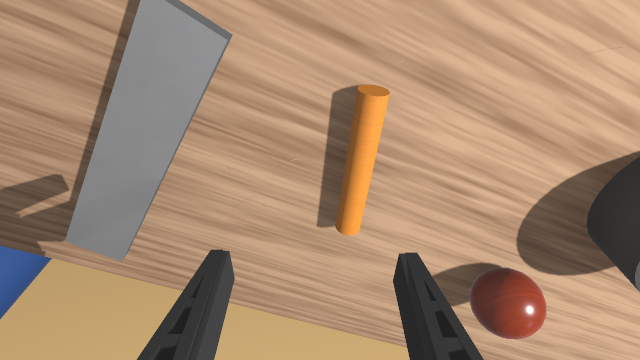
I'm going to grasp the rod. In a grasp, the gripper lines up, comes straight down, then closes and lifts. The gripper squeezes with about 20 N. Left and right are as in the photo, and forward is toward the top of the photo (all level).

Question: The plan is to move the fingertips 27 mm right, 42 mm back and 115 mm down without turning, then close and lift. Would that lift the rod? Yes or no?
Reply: Yes

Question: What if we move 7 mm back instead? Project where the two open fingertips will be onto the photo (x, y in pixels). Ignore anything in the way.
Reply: (236, 280) and (392, 282)

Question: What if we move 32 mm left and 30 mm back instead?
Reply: (153, 321) and (293, 323)

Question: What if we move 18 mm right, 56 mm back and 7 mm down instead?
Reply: (300, 343) and (418, 345)

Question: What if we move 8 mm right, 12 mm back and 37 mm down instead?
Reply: (275, 212) and (394, 214)
